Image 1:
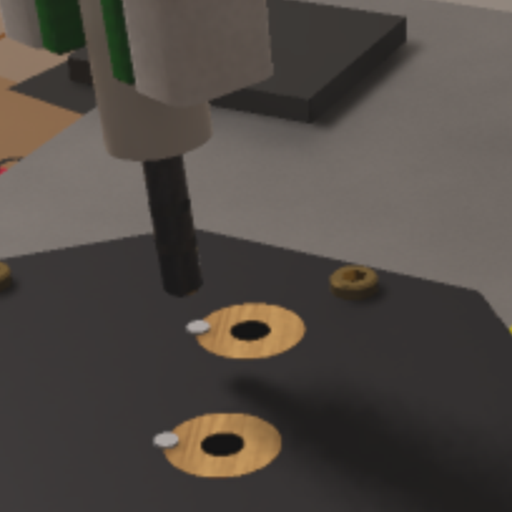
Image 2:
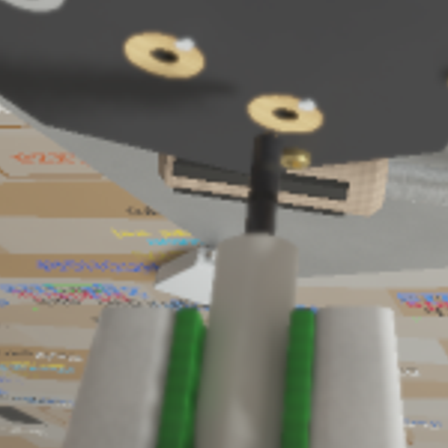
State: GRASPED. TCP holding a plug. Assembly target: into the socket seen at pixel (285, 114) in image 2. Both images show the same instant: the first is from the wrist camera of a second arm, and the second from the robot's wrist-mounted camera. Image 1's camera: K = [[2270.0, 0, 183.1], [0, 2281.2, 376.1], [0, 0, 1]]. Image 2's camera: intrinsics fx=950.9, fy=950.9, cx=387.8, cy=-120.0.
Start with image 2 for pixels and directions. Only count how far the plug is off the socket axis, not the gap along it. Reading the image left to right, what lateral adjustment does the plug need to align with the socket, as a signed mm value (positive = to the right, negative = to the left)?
+1.5 mm
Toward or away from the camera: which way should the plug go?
Away from the camera
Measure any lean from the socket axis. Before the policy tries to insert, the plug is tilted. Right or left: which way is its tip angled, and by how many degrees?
Left, 6 degrees
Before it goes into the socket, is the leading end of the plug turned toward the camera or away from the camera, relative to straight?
away
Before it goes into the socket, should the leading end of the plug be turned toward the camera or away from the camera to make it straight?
toward
